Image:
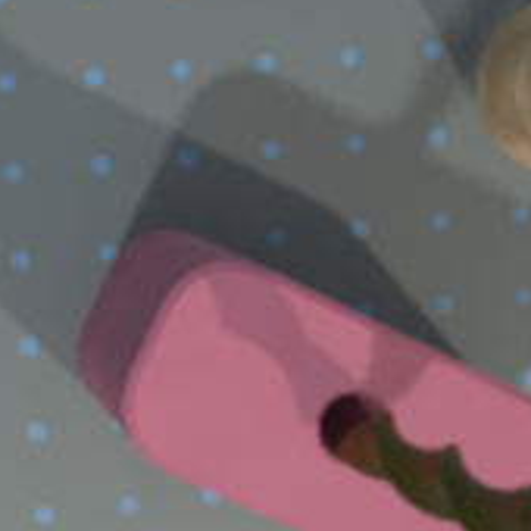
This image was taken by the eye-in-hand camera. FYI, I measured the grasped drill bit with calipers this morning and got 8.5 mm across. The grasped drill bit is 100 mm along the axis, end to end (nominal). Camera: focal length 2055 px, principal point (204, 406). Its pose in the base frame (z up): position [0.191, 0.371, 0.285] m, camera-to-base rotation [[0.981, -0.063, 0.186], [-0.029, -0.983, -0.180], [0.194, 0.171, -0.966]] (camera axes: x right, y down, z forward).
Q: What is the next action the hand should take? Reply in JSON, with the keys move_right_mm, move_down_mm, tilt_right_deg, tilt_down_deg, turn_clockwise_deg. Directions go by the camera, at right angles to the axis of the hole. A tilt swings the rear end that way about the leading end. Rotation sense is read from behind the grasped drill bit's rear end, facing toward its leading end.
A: {"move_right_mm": 0.0, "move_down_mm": -0.1, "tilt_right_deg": -3, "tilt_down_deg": 0, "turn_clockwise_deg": 0}
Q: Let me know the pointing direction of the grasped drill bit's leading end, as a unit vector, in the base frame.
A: [-0.06, 0.01, -1.00]
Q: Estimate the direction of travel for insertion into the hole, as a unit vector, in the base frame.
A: [0.00, 0.00, -1.00]
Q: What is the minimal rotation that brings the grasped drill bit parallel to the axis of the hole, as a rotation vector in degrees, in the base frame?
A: [0, -3, 0]
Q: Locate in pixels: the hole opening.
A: (353, 427)
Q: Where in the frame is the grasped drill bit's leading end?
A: (365, 436)
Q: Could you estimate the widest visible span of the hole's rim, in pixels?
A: 70
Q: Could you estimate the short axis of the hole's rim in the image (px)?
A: 66
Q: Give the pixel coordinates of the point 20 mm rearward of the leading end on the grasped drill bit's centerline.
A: (424, 469)
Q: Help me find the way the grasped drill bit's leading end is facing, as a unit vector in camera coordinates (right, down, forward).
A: [-0.25, -0.17, 0.95]
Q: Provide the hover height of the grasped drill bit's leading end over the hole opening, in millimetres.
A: 6
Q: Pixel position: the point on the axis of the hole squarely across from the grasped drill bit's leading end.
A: (365, 435)
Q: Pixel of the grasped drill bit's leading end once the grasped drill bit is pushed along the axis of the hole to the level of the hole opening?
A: (353, 427)
